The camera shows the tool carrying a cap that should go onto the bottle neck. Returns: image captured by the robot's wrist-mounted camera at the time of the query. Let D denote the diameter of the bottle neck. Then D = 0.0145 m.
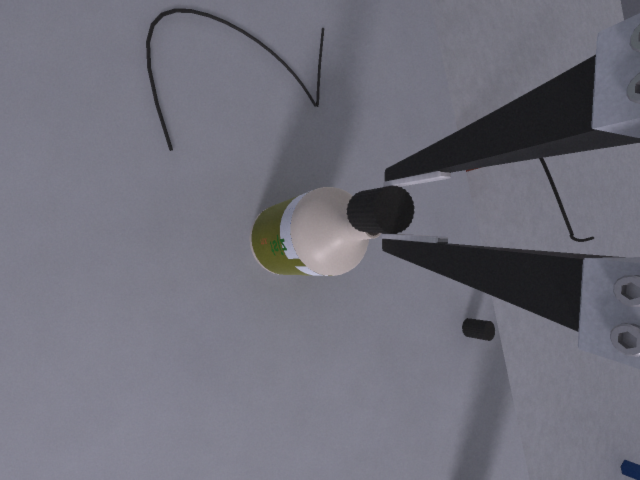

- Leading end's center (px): (365, 211)
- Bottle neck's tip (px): (372, 223)
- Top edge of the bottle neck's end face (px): (370, 209)
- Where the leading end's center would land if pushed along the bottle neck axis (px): (360, 212)
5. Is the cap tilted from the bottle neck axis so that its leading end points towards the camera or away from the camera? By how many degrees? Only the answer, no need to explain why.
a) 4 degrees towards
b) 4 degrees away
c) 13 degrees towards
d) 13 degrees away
d
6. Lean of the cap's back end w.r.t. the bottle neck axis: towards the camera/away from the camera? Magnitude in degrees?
Towards, 13 degrees
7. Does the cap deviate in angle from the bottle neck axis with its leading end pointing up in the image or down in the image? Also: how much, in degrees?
Up, 5 degrees
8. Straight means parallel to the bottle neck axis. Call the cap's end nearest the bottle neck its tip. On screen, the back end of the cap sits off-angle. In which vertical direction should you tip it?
Up
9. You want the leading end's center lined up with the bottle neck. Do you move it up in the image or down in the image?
Down
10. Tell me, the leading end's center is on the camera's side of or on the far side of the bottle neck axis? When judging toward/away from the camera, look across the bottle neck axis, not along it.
Camera's side
